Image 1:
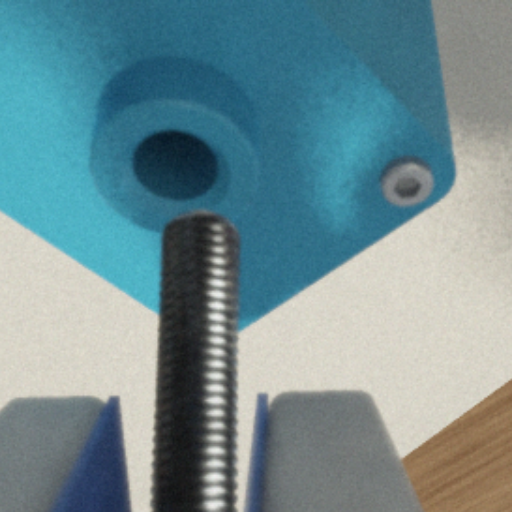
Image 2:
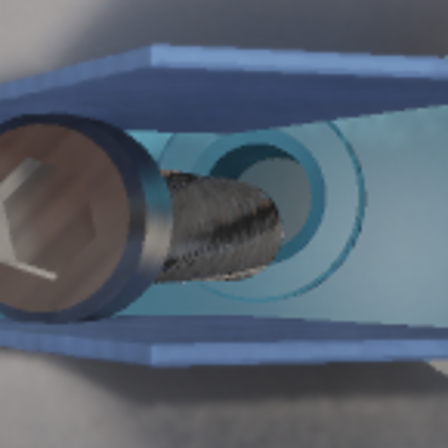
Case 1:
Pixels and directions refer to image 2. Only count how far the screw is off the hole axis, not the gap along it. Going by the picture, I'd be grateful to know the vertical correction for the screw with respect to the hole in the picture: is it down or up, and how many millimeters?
Up, 2.9 mm
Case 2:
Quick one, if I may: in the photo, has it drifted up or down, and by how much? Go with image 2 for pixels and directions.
Down, 2.9 mm
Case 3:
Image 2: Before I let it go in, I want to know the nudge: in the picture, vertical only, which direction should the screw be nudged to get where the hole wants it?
Up
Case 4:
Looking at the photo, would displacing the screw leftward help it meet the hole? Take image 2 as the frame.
No
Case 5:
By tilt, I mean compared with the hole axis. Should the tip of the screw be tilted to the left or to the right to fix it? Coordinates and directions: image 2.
The tip should be tilted to the left.
